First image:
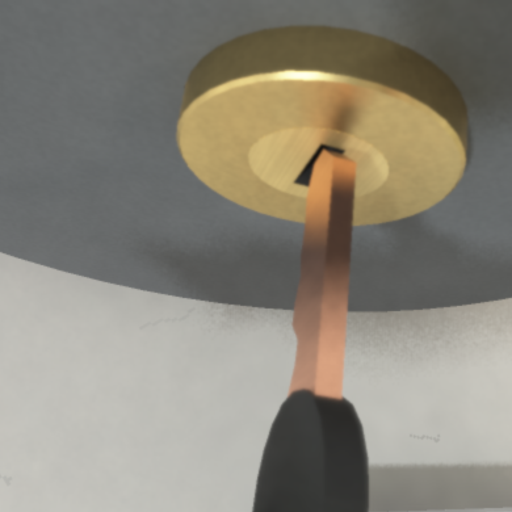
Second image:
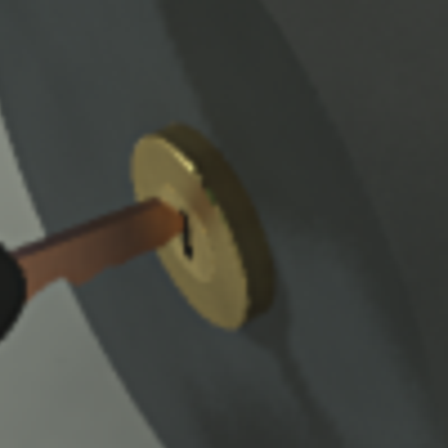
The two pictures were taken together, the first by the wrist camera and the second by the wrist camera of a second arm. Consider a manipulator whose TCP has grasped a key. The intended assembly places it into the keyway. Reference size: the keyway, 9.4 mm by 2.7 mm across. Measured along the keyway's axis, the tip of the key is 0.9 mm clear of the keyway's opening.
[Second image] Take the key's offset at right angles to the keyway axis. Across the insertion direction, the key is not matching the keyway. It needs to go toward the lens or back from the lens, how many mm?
Back from the lens, 2.7 mm.

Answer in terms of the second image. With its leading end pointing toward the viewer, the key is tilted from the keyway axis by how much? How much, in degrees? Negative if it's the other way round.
-5

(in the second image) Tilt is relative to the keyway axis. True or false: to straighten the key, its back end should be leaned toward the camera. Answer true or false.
false

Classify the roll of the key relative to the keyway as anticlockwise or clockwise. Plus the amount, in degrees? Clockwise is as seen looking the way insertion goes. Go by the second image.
0°
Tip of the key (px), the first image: [329, 159]
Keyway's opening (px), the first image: [317, 167]
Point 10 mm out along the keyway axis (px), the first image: [307, 254]
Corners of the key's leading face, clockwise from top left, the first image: [323, 149], [345, 155], [335, 169], [314, 164]
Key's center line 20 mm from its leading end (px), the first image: [314, 345]
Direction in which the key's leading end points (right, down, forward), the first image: [0.09, -0.92, 0.38]
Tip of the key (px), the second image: [178, 218]
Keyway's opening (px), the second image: [186, 234]
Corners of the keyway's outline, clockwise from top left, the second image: [178, 205], [188, 215], [193, 263], [183, 253]
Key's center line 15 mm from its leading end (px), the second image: [84, 254]
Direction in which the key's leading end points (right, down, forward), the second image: [0.81, -0.29, 0.50]
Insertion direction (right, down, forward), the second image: [0.81, -0.38, 0.44]
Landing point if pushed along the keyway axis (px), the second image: [184, 215]
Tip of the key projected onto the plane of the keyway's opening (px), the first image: [330, 151]

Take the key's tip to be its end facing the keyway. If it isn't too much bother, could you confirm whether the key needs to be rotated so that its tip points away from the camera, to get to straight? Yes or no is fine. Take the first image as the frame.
No

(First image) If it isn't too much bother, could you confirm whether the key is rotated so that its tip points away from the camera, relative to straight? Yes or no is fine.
Yes
